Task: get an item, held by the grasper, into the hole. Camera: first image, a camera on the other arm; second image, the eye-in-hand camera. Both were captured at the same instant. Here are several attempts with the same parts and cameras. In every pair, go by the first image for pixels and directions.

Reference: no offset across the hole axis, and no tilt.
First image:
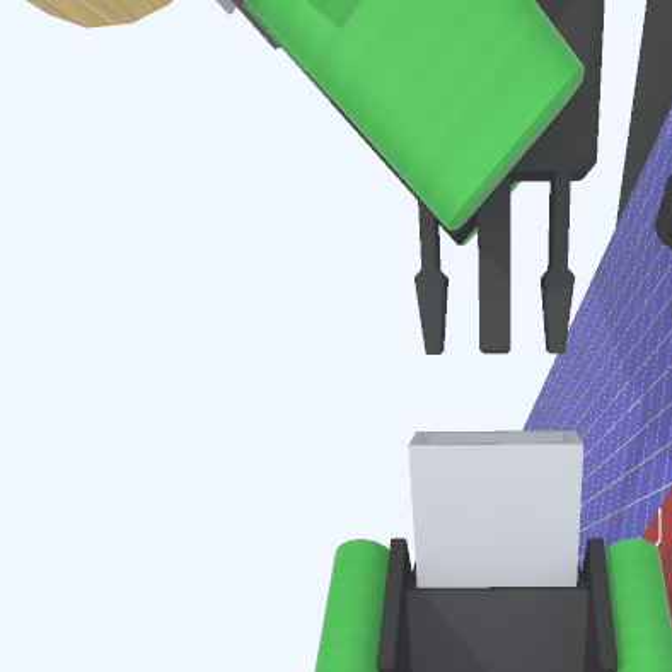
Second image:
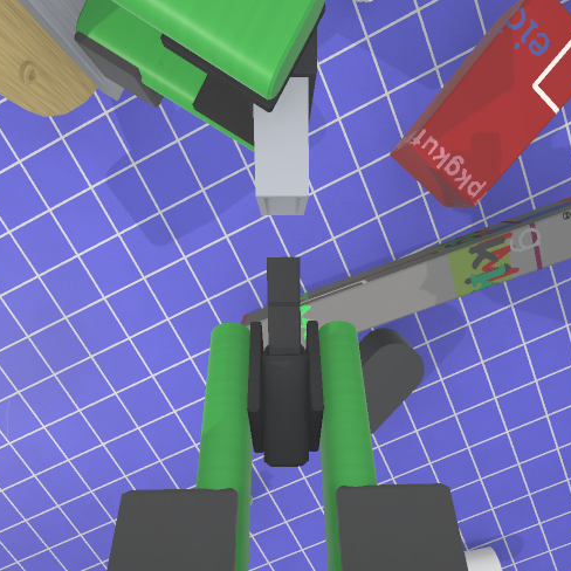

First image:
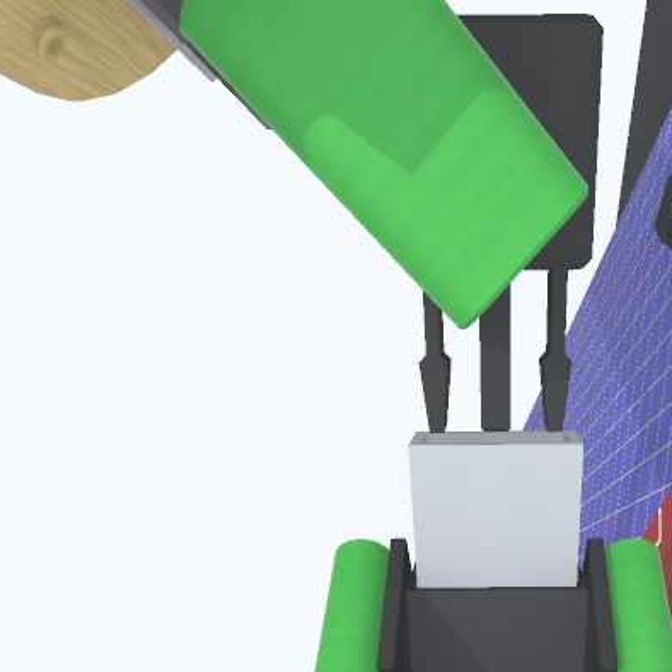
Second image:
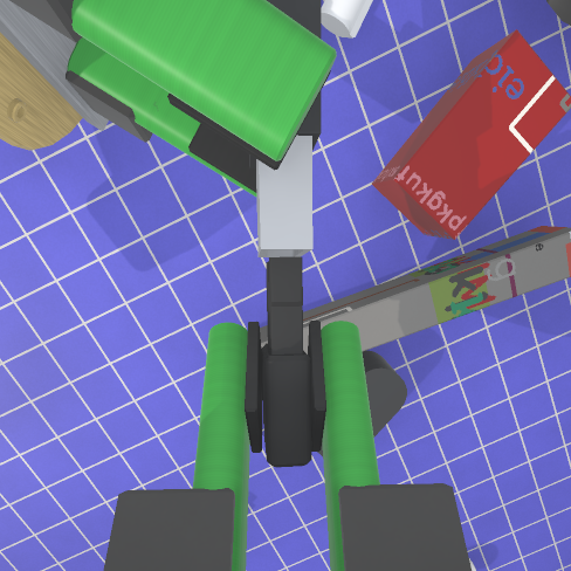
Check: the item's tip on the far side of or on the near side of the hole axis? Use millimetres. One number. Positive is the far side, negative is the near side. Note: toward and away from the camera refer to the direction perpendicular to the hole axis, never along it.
0.0
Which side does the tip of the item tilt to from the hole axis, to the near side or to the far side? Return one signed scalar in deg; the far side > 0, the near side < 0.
0

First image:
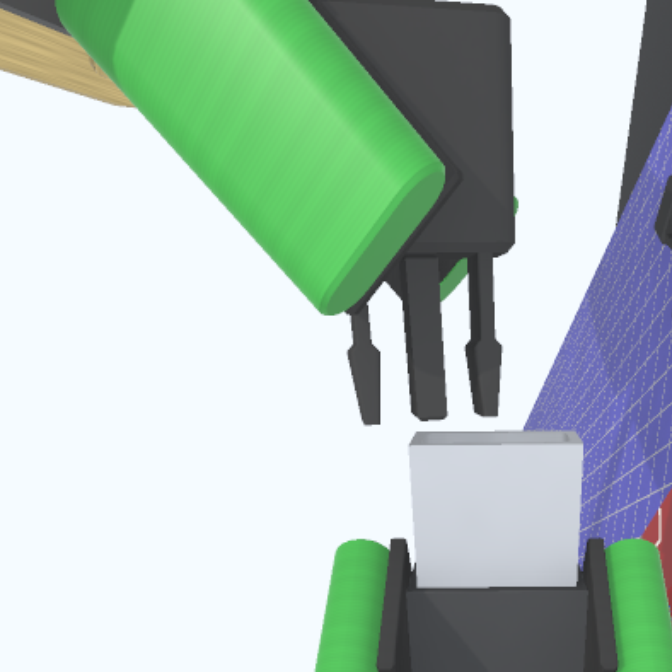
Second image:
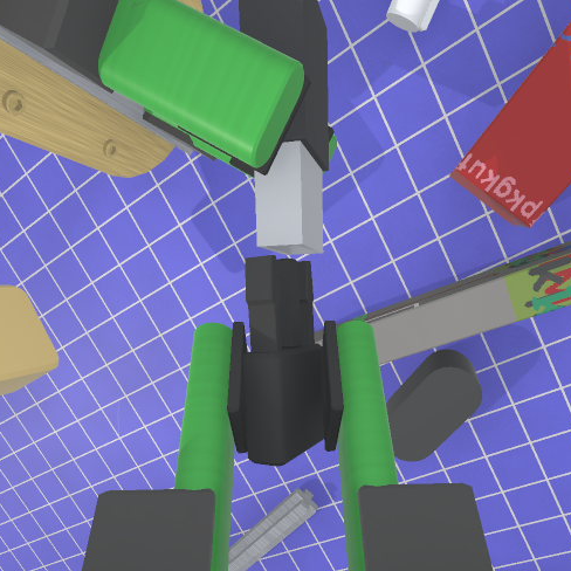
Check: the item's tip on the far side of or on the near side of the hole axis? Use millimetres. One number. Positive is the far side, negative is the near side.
-0.4
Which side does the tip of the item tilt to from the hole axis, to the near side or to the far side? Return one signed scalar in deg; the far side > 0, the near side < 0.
-2

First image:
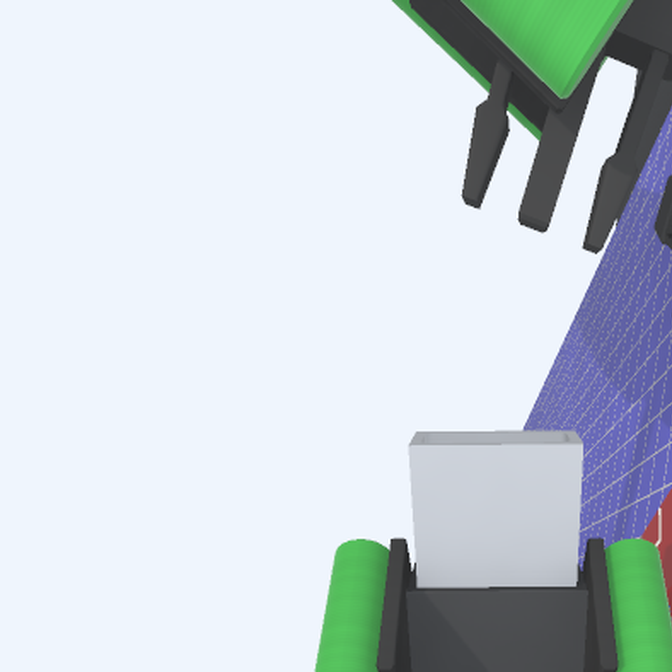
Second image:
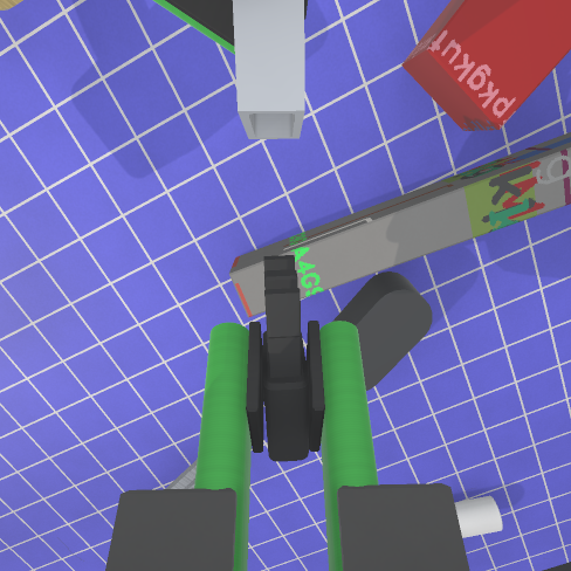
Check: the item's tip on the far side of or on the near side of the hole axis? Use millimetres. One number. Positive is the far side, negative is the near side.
0.9
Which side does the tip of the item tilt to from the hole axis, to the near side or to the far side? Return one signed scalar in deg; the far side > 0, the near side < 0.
-1

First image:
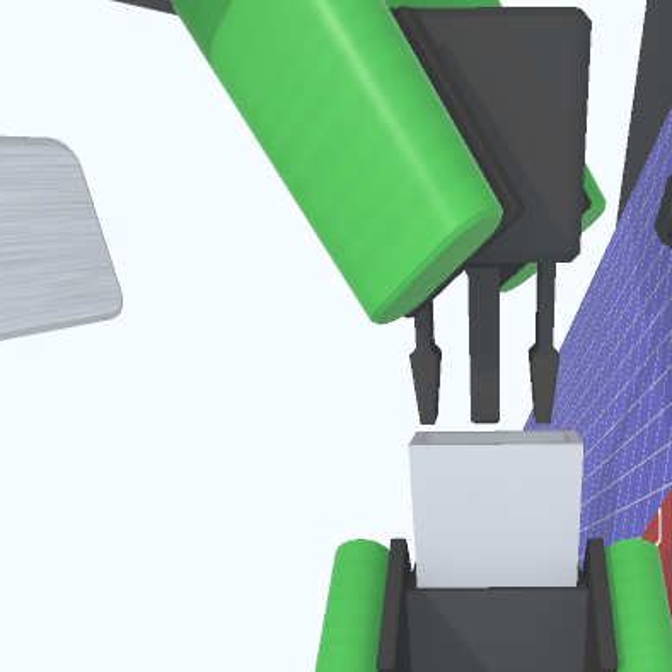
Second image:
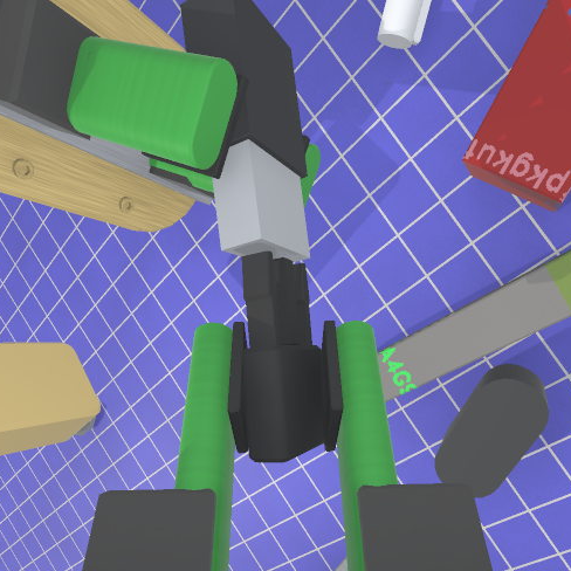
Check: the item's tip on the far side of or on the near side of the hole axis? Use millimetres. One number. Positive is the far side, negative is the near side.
2.2
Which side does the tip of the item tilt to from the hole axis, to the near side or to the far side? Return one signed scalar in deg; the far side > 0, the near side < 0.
3

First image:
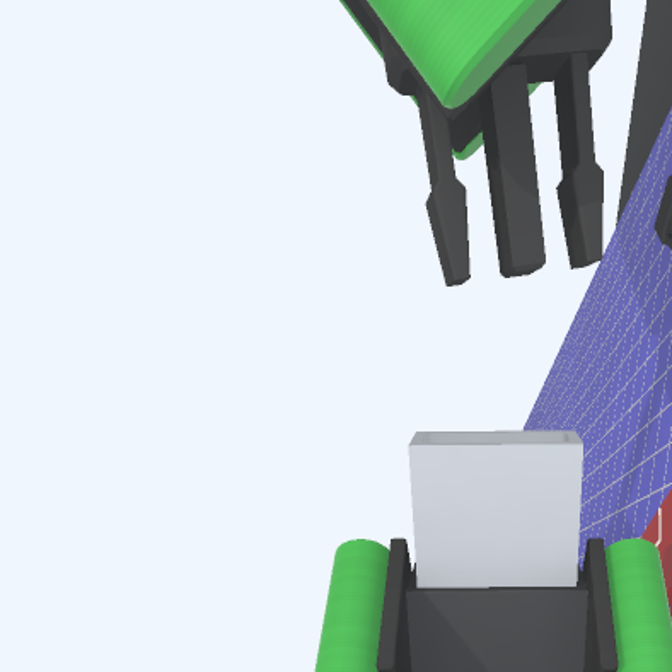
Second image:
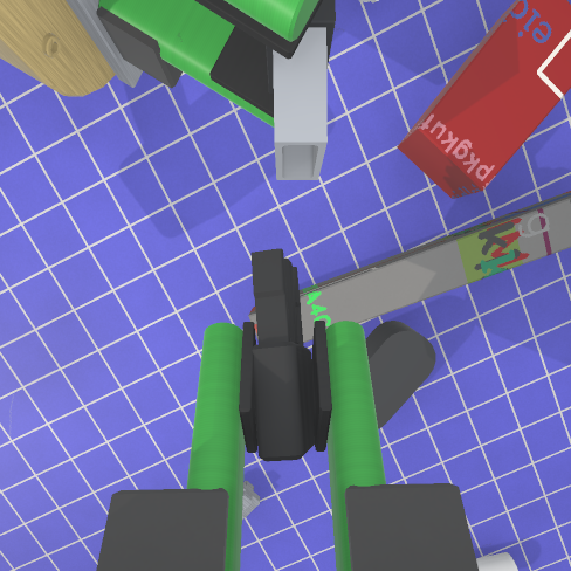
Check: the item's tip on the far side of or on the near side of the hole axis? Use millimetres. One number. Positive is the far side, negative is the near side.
-5.3
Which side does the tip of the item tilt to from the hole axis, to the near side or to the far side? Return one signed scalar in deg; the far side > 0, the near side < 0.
-4
